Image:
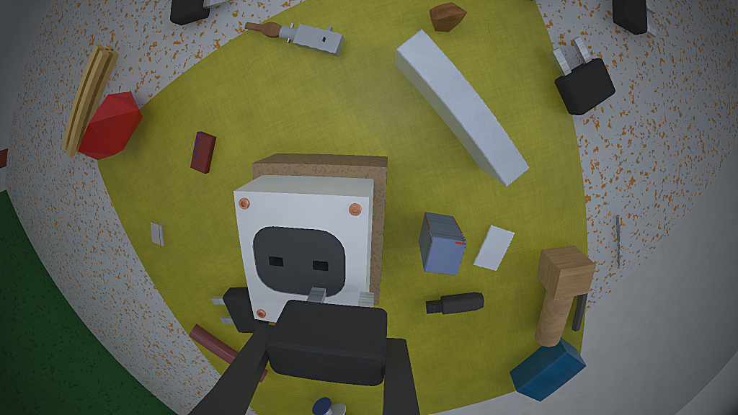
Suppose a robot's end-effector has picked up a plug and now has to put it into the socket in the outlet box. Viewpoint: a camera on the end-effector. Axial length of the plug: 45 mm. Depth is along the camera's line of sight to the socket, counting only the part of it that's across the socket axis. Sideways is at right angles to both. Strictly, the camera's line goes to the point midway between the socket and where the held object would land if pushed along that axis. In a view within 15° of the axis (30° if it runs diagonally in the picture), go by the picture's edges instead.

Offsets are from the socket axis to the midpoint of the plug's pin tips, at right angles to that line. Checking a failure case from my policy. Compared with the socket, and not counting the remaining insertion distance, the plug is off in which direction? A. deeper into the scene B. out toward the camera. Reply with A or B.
A
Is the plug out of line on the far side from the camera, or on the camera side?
On the far side from the camera, 1.1 mm.
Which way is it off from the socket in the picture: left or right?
Right
